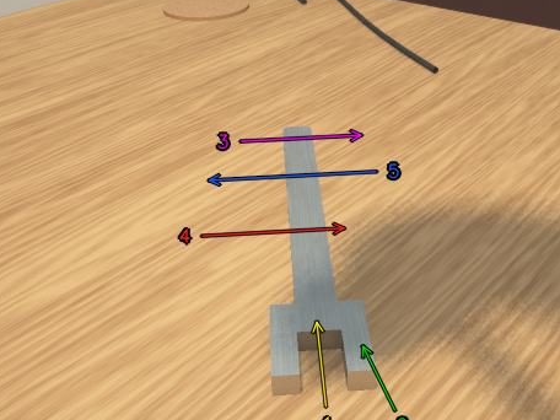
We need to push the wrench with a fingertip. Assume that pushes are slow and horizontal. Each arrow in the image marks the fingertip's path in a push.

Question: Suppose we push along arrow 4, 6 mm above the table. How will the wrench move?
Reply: It slides, and turns clockwise by about 15° (seen from above).
